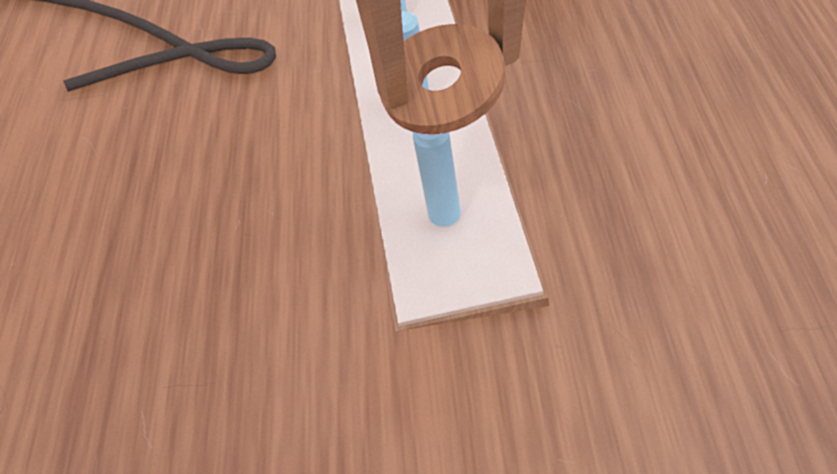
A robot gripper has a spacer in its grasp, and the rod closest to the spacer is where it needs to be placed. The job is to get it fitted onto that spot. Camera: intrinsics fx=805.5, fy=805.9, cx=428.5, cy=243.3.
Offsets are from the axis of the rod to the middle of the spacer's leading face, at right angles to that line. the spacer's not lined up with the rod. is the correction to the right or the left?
to the left

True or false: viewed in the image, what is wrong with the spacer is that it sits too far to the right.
True

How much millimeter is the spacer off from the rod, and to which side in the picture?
7 mm to the right

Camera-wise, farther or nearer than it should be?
Nearer

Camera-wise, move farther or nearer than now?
Farther

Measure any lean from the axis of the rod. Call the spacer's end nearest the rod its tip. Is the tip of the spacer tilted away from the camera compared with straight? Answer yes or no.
yes

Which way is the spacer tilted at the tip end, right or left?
Right

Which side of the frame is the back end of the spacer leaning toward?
Left

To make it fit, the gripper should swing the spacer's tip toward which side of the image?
Left
